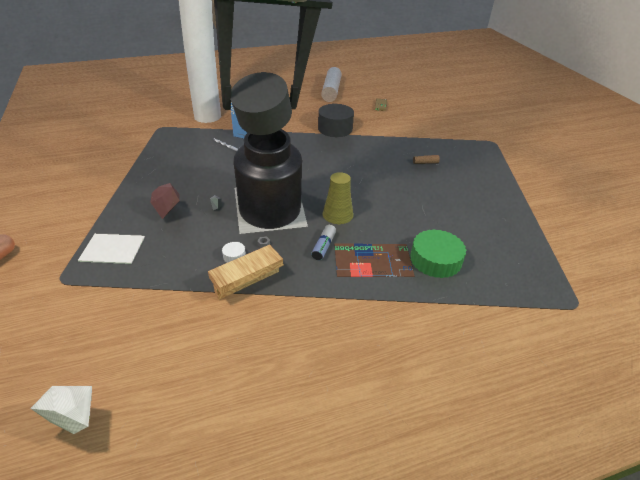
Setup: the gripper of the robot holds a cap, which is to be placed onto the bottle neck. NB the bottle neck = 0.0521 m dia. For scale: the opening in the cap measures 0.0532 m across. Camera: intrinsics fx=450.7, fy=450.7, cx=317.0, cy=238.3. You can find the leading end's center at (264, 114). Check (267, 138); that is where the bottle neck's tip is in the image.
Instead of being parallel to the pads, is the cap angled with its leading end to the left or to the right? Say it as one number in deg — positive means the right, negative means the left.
20

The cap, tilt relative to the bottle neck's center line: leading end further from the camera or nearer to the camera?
further

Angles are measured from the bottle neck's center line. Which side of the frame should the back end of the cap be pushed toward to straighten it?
Right

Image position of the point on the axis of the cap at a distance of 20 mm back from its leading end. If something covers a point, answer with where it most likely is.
(260, 100)

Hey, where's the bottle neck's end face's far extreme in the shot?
(266, 125)

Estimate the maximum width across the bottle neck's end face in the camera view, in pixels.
45

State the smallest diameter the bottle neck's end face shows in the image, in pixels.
27

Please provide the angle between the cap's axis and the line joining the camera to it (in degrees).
48

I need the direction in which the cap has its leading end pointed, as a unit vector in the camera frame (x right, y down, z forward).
[0.10, 0.51, 0.85]

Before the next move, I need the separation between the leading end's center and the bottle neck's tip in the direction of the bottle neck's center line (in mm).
31.5

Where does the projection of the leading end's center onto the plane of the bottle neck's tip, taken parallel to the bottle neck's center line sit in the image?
(265, 139)

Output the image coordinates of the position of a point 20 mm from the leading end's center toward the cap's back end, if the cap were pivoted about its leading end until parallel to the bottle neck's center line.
(264, 97)
